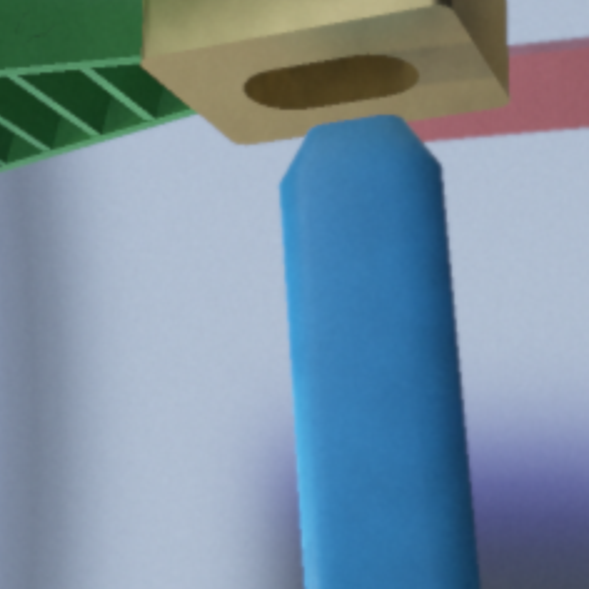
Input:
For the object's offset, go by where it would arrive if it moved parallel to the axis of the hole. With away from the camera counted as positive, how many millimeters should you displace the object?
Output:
1.2 mm
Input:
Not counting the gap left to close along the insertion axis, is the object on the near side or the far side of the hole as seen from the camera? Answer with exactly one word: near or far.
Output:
near
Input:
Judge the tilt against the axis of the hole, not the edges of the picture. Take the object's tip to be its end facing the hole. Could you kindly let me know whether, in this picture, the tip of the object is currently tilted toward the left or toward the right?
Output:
The tip is tilted toward the left.
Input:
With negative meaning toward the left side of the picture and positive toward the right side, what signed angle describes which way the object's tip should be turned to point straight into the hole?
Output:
+4.6°
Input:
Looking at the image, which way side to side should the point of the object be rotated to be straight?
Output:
Right
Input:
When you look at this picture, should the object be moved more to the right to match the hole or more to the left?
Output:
left
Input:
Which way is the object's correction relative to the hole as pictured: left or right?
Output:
Left
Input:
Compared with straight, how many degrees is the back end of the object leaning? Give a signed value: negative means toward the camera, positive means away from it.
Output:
+3.7°
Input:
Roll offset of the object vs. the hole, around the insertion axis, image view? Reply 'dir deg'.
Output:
cw 7.0
